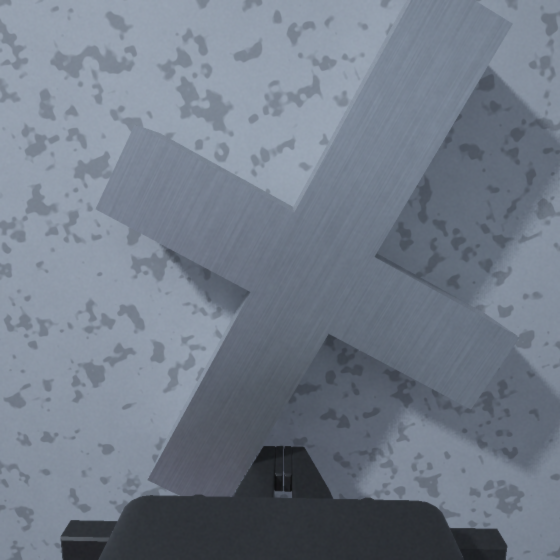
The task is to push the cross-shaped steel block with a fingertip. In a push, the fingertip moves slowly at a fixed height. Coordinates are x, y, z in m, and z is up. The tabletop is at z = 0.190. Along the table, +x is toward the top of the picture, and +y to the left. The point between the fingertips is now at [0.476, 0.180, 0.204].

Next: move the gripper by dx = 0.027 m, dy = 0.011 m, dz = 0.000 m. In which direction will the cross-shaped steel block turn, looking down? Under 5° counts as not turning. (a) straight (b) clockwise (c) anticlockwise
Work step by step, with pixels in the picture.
The push goes from [283, 453] to [246, 367].
In the picture, it goes mostly up.
The center of mass is at [309, 266].
The push's line passes left of the center of mass.
Pushing up, left of the center of mass, turns it clockwise.
Answer: b

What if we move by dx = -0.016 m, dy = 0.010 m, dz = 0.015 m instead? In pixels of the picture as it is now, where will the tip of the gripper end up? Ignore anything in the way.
[246, 536]

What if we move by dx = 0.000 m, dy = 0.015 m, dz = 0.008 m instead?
[230, 469]
